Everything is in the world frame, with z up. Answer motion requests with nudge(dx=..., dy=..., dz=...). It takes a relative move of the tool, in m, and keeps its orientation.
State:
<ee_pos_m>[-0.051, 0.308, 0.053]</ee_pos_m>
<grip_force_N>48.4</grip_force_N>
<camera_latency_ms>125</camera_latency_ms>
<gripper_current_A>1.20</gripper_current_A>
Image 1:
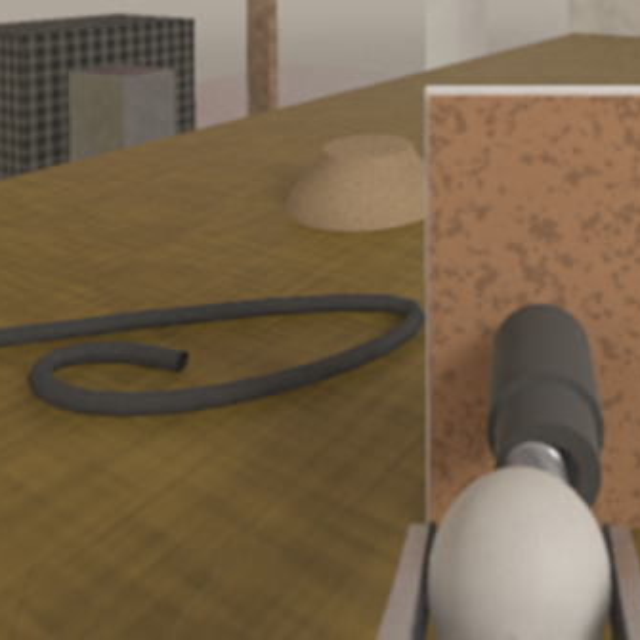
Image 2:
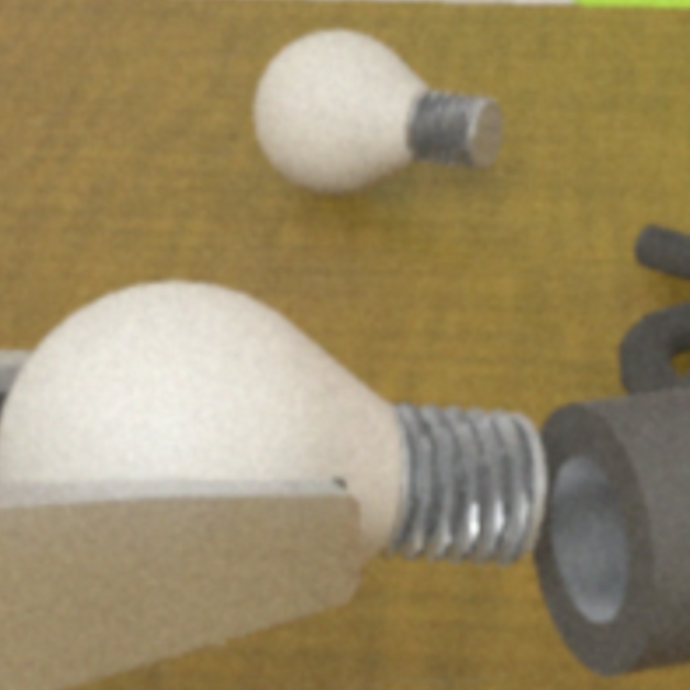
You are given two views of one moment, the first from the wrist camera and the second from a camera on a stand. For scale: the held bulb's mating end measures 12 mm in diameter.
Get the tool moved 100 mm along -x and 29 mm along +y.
nudge(dx=-0.100, dy=0.029, dz=0.000)
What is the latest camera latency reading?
125 ms
